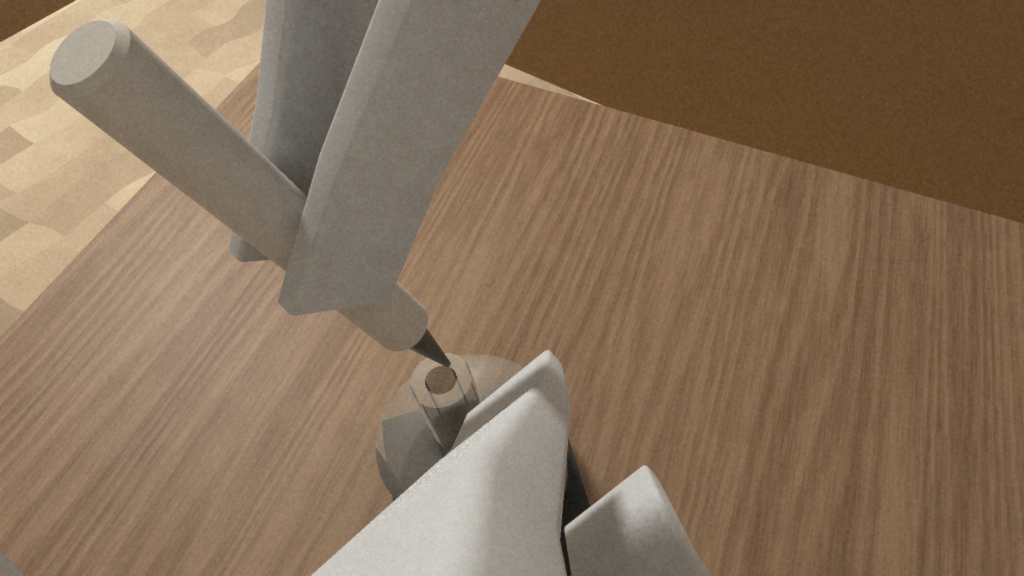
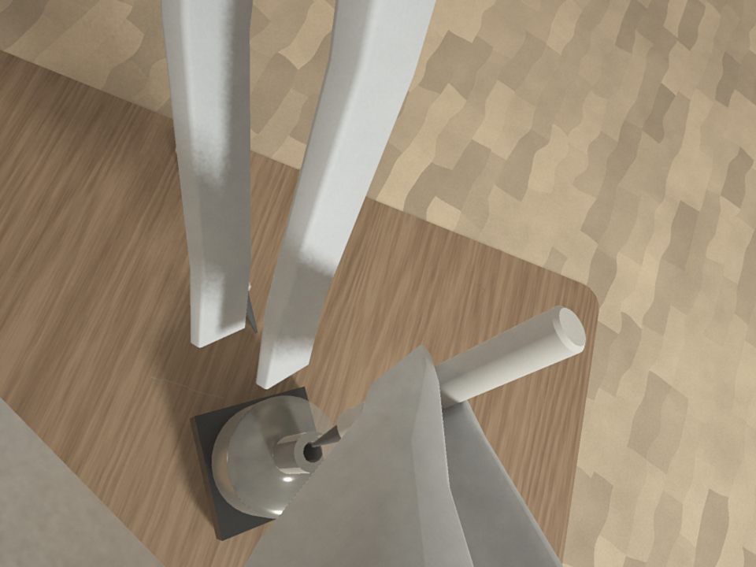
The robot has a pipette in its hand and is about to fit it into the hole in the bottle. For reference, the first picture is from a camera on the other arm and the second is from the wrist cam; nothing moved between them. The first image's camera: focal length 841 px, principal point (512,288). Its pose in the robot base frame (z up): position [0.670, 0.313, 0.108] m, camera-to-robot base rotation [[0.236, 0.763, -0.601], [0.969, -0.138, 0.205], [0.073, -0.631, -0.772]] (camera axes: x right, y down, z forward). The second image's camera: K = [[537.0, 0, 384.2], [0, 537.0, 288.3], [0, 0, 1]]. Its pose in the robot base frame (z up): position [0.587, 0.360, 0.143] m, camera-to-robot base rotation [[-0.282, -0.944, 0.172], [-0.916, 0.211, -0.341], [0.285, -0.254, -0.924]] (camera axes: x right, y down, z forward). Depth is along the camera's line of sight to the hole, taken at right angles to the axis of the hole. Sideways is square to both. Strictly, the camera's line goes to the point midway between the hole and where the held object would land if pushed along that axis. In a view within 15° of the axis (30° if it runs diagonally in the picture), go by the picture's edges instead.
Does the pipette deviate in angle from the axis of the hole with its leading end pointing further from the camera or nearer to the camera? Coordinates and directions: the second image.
Nearer
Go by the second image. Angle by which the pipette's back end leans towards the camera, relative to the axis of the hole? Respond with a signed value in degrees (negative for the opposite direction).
-11
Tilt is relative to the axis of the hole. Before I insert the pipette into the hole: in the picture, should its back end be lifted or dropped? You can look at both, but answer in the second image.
Dropped
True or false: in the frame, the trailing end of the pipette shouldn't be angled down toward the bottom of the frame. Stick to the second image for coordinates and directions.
False
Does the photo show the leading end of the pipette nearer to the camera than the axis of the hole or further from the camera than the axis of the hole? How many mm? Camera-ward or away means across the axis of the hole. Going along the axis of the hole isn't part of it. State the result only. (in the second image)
3.5 mm nearer
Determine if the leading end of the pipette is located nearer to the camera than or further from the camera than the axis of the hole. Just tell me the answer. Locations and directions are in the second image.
Nearer
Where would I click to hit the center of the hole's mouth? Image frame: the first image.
(440,379)
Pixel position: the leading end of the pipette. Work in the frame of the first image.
(447,363)
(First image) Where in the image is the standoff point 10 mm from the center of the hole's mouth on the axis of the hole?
(429,355)
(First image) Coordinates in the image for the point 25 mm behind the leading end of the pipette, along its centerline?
(392,317)
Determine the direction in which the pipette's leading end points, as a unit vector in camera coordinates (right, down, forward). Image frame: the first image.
[0.33, 0.41, 0.85]
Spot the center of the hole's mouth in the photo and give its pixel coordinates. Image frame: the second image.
(313,451)
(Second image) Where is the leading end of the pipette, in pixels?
(313,445)
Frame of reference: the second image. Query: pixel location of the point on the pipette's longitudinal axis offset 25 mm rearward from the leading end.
(359,424)
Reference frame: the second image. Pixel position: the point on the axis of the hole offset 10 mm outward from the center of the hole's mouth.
(325,450)
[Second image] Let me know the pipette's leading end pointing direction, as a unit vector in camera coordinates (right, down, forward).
[-0.62, 0.43, 0.66]
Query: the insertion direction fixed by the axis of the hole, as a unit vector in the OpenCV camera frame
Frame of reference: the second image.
[-0.49, 0.30, 0.82]
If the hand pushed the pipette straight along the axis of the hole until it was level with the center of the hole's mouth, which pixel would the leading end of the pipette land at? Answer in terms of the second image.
(302,446)
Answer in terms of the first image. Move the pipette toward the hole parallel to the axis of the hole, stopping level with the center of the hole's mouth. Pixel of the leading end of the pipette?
(457,386)
